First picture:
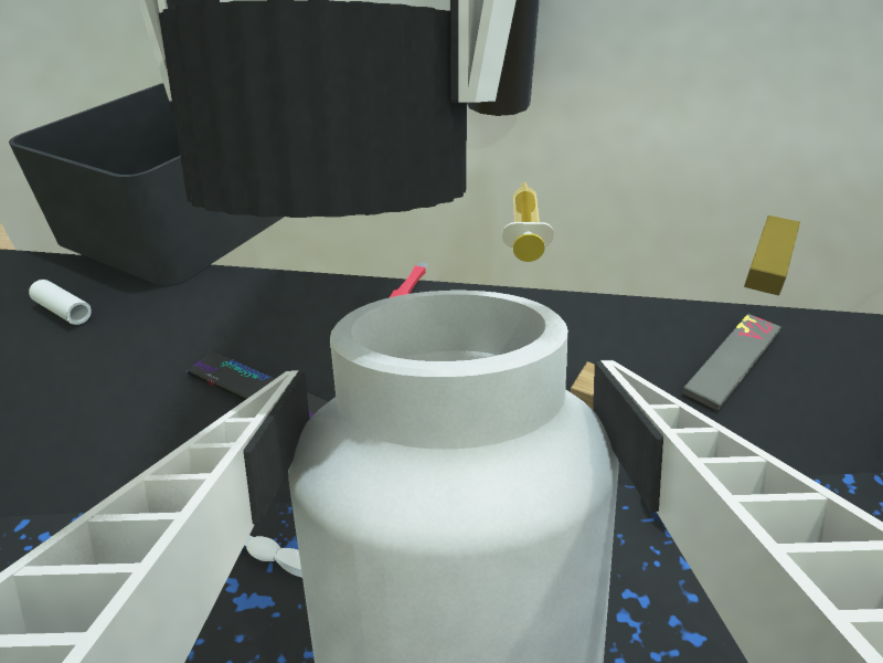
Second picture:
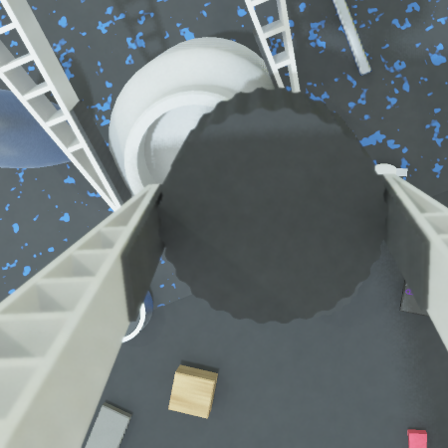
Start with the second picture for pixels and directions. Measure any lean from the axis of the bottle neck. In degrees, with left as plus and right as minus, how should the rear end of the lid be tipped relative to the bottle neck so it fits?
-2°

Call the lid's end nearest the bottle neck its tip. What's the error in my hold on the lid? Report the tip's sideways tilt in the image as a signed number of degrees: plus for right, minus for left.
2°

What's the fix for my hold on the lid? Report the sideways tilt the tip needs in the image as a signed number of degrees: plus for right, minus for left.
-2°

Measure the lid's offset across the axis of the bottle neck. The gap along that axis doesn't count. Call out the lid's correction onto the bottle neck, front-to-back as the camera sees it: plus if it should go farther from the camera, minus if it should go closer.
+4.1 mm

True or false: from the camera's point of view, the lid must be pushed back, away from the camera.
True

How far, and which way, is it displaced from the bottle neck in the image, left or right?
22.3 mm right

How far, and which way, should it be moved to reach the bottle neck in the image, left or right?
22.3 mm left

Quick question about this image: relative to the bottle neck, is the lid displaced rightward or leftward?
It's displaced rightward.
